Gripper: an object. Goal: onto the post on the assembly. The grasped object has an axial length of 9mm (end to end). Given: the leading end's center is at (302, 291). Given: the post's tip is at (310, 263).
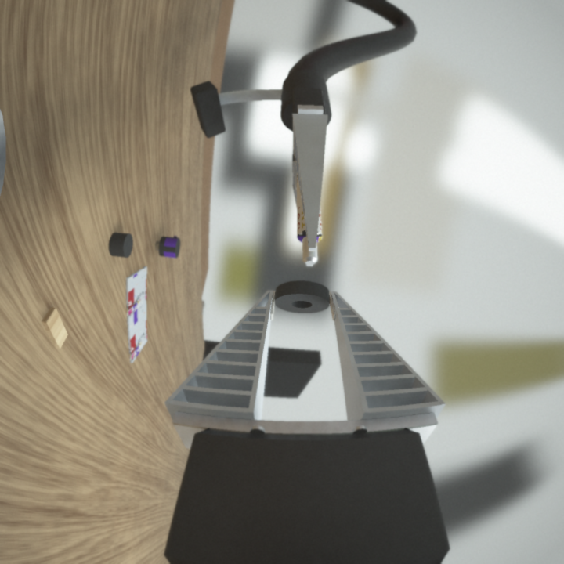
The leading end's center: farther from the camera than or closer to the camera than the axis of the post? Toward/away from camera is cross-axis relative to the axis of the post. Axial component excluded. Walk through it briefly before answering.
Leading end at (302, 291), post at (310, 263)
Gap along the axis ≈ 19.4 mm
Pushed straight on, it lands at (302, 265)
Its miss has a component of 2.0 px farther from the camera
Scale that way ≈ 0.73 px/mm
Offset = 2.0 / 0.73 = 2.7 mm
=> farther
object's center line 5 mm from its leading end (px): (302, 299)
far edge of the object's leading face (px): (302, 301)
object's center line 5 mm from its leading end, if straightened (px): (302, 299)
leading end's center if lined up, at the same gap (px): (310, 290)
